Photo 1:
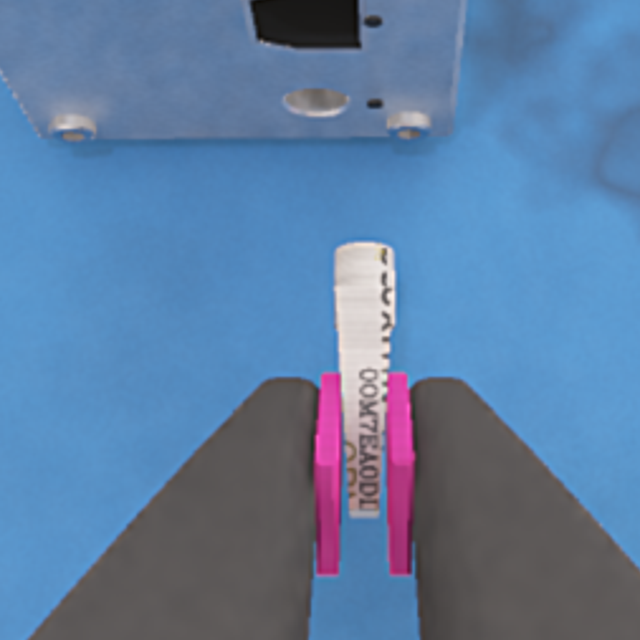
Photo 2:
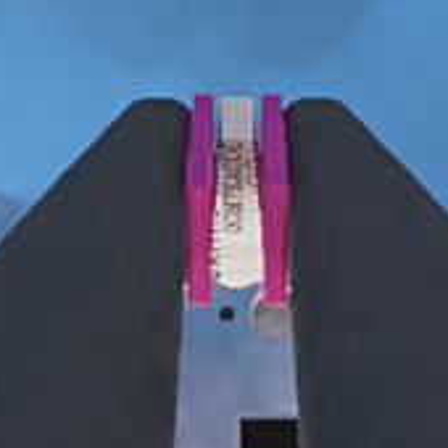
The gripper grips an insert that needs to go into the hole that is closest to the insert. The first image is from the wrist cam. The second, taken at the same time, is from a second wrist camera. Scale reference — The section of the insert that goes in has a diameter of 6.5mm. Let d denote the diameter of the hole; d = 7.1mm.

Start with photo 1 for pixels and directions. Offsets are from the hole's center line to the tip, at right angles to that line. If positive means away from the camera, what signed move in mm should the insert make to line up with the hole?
+3 mm
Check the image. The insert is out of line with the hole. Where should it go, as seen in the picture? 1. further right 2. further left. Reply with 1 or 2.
2
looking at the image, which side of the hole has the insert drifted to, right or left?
right
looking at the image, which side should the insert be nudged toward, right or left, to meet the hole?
left
